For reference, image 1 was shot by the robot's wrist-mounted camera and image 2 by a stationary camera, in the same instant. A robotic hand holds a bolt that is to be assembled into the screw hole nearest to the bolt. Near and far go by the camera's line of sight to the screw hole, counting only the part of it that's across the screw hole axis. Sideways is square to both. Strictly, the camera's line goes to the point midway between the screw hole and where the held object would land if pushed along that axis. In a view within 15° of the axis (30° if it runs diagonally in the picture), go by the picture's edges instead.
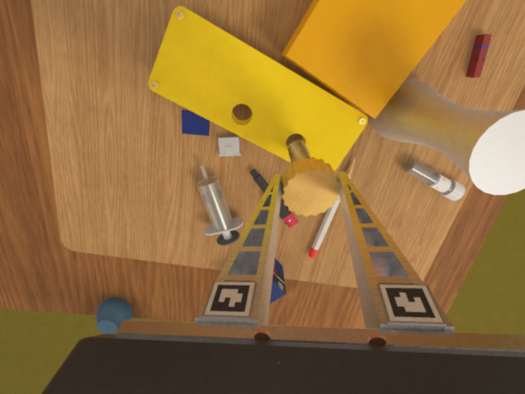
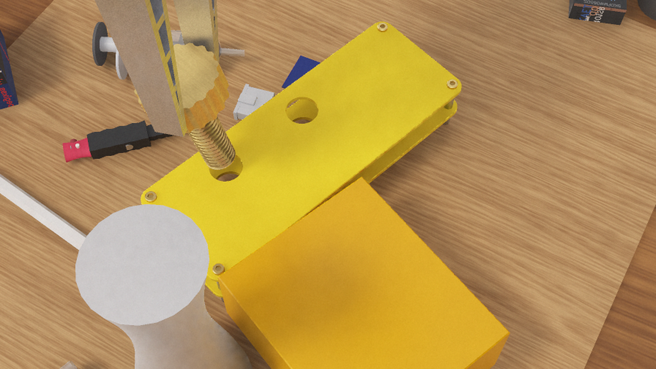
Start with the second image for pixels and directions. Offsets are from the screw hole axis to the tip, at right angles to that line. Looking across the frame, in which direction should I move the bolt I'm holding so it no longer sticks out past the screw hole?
To the right.

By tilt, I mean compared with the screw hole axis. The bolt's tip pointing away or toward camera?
toward

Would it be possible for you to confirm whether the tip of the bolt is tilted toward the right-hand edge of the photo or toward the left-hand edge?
It is tilted toward the right-hand edge.

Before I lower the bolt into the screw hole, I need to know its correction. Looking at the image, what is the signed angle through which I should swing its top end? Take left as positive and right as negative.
-11°
